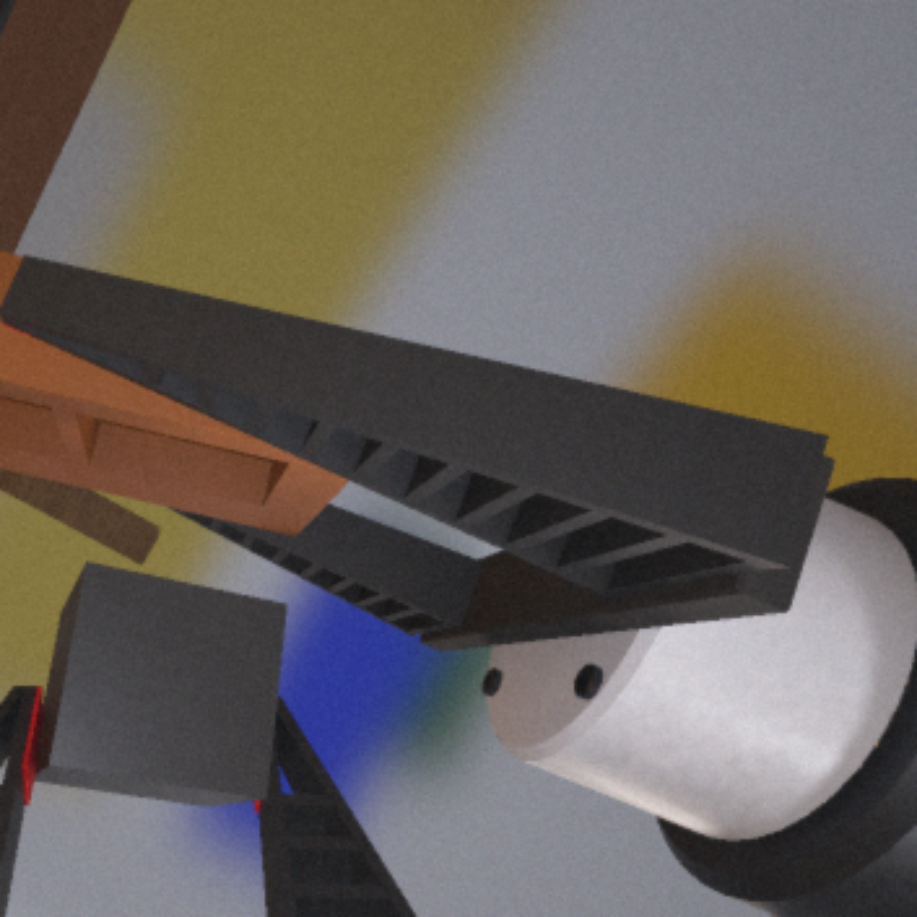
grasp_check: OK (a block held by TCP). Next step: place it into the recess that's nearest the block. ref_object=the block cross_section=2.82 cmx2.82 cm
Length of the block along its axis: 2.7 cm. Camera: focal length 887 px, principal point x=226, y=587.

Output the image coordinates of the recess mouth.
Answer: x=179, y=465

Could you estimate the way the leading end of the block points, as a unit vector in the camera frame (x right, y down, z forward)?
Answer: [0.12, -0.94, 0.31]

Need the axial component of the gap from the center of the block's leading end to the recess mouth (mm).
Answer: 20.7

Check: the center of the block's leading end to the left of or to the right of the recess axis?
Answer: Right

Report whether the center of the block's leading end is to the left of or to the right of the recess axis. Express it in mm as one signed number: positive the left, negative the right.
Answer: -2.7

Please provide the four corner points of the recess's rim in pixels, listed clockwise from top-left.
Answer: x=74, y=412, x=289, y=463, x=262, y=506, x=89, y=466

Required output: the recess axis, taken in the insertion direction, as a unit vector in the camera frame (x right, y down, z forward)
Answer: [0.21, -0.97, 0.13]

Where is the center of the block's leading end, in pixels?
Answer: x=165, y=608

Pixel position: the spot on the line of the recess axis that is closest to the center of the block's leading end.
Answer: x=148, y=602

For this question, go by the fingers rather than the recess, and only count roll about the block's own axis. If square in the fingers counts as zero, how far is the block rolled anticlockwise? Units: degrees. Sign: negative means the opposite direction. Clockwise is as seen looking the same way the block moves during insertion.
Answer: -12

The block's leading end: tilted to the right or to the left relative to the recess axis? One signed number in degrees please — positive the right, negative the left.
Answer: -4

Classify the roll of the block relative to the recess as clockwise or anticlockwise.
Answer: Clockwise

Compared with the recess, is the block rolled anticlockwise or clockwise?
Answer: Clockwise

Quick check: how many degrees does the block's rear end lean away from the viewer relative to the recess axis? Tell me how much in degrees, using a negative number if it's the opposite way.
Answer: -11

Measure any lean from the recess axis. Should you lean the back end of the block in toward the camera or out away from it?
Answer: away

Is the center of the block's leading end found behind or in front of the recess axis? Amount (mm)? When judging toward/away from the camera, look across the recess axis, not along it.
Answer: 4.2 mm behind

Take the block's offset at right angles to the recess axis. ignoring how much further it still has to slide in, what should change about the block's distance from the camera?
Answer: make it closer

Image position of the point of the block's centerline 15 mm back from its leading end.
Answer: x=151, y=707
